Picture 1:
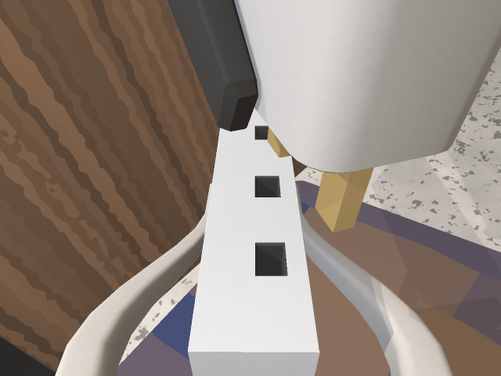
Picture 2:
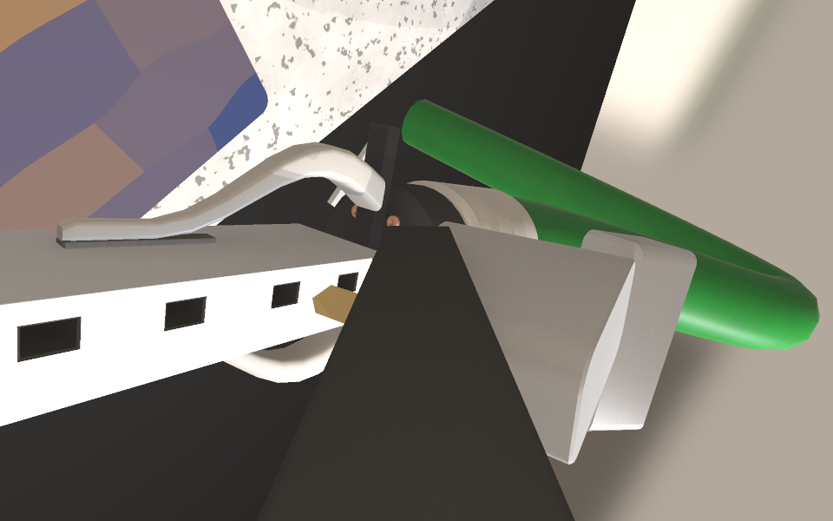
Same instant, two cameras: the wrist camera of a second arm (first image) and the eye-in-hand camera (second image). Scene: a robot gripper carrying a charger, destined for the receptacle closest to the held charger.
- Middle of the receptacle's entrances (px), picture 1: [268, 218]
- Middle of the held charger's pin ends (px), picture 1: [304, 180]
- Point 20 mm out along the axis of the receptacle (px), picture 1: [271, 136]
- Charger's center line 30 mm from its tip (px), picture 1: [336, 17]
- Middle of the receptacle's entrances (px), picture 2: [319, 288]
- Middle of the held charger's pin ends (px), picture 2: [352, 276]
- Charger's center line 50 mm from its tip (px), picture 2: [549, 336]
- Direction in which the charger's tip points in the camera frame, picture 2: [-0.84, -0.22, 0.49]
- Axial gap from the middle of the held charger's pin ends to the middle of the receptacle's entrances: 10.3 mm
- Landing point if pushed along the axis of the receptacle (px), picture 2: [323, 264]
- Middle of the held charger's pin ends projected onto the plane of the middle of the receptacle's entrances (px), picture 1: [300, 219]

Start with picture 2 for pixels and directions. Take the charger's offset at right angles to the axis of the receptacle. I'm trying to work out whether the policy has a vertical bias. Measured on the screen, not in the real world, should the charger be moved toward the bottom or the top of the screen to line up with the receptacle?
Bottom

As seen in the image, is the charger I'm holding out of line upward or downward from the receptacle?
upward

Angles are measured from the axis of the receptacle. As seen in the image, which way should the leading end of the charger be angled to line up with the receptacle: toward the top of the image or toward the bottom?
top

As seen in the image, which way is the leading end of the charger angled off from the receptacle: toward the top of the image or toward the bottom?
bottom

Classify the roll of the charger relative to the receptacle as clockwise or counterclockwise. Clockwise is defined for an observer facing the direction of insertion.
Counterclockwise

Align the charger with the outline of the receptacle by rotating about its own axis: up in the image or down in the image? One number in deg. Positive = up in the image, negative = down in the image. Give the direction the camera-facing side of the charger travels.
21

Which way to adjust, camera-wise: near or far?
Far.

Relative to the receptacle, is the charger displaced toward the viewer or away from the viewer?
Toward the viewer

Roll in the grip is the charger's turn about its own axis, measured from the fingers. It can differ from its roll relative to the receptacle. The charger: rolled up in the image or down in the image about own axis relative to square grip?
Down
